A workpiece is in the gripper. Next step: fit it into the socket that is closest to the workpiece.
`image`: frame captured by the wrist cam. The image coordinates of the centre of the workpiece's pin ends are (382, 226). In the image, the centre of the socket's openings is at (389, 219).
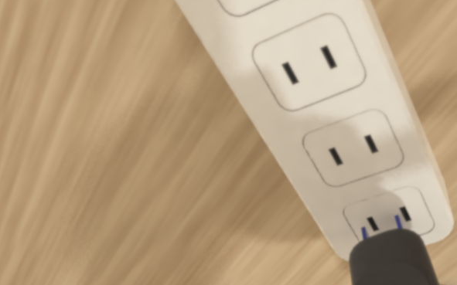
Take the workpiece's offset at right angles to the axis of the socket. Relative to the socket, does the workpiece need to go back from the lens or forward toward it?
Forward toward the lens, 2 mm.
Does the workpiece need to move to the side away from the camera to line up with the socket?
No
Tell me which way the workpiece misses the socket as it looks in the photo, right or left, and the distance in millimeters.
Left, 3 millimeters
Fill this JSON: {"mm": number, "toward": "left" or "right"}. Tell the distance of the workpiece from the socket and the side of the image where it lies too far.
{"mm": 3, "toward": "left"}
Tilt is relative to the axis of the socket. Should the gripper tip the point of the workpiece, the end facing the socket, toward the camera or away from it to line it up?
Toward the camera
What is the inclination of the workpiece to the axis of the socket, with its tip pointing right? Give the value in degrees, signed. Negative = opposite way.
-8.1
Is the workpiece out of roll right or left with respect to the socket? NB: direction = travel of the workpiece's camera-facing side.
right
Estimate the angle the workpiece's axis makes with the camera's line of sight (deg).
40.1
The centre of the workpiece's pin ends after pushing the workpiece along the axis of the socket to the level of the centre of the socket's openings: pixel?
(382, 223)
